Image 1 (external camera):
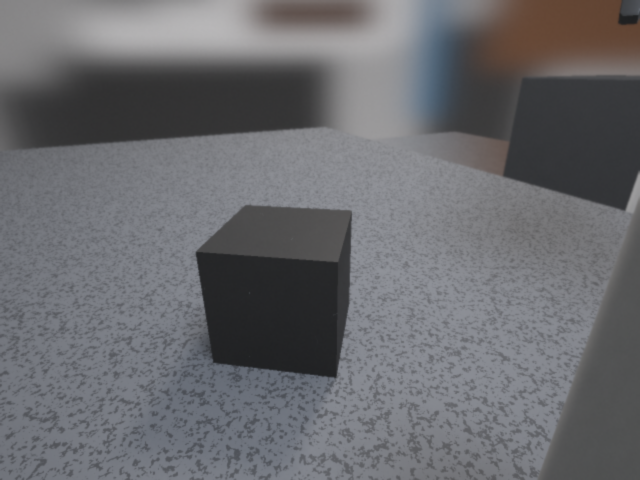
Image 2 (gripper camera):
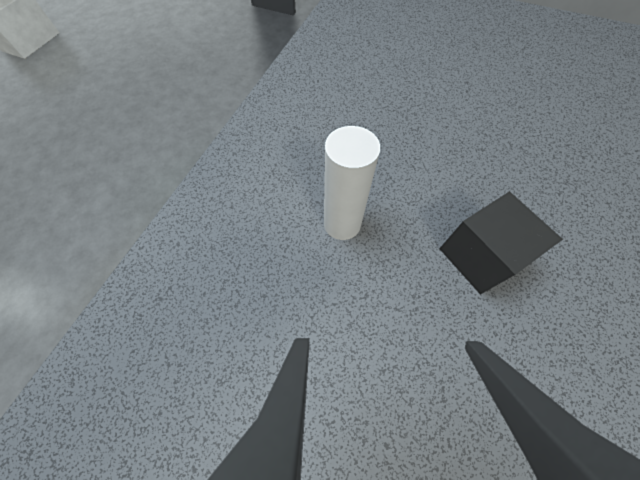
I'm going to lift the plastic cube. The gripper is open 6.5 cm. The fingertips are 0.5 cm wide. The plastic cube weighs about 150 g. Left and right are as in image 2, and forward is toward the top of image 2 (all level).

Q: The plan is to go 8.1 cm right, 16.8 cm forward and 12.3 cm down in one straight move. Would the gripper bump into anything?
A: Yes.
